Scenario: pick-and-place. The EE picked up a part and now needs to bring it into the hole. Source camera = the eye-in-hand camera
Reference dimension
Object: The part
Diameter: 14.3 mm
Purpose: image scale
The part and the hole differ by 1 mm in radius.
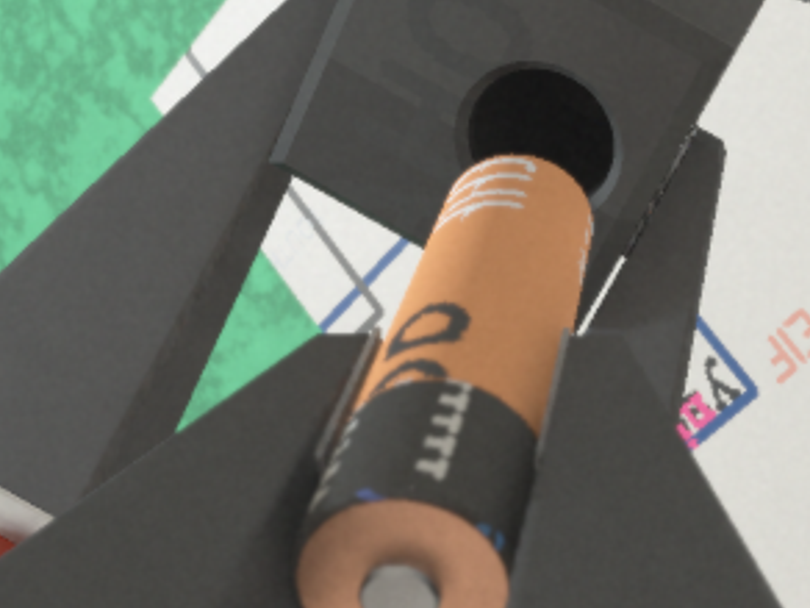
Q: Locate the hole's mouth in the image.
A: [537, 145]
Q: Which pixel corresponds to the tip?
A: [519, 220]
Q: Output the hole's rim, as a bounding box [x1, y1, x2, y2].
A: [464, 71, 611, 215]
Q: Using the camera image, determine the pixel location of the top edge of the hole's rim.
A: [534, 71]
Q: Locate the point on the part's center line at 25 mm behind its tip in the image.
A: [474, 363]
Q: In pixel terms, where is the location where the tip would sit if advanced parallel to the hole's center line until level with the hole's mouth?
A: [560, 169]
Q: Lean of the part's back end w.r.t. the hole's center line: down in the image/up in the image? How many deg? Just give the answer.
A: 3.9 deg down
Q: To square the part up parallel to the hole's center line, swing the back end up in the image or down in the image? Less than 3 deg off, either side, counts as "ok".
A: Up
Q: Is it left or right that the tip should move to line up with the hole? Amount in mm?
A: 2.5 mm left
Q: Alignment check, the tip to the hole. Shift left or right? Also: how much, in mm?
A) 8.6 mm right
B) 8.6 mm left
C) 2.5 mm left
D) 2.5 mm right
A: C
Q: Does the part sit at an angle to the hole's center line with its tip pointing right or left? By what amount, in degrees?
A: 9.5 deg left
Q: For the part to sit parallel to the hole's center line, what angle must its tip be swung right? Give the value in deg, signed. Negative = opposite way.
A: +9.5
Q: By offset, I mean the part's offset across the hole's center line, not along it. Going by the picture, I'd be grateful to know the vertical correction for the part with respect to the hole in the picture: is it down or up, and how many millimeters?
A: Up, 2.6 mm
